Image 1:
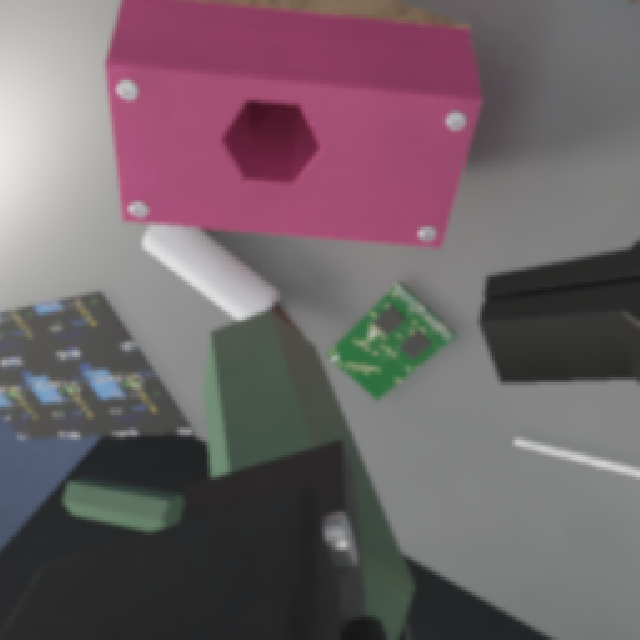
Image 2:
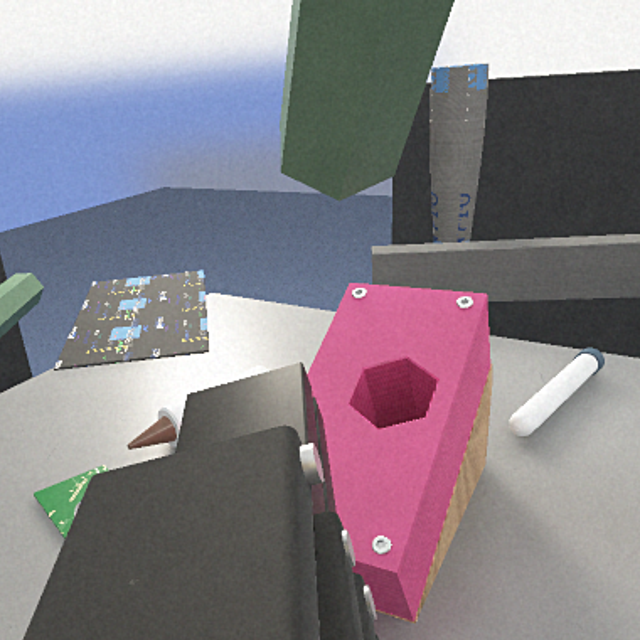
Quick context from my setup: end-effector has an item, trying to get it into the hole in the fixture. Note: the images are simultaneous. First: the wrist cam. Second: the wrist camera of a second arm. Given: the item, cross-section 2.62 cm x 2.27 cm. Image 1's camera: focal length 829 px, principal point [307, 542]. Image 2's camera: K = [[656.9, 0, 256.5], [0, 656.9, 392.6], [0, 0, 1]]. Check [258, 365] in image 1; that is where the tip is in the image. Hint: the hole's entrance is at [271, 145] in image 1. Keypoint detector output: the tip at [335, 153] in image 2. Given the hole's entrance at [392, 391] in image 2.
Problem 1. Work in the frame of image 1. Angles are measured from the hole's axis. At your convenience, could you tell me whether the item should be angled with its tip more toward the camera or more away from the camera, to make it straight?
Toward
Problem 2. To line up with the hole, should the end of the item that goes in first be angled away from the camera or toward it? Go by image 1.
toward
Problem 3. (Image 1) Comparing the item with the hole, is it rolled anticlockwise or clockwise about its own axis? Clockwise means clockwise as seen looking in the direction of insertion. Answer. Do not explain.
Anticlockwise
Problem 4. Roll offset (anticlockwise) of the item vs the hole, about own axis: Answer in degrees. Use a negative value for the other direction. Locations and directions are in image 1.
23
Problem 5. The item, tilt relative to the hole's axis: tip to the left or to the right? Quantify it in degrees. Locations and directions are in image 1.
Left, 7°
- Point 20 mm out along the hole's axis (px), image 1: [269, 190]
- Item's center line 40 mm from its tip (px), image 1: [279, 449]
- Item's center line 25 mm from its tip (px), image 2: [358, 47]
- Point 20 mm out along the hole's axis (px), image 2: [382, 347]
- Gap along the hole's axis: 81.4 mm
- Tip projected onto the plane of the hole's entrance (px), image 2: [392, 391]
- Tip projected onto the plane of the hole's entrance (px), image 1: [271, 144]
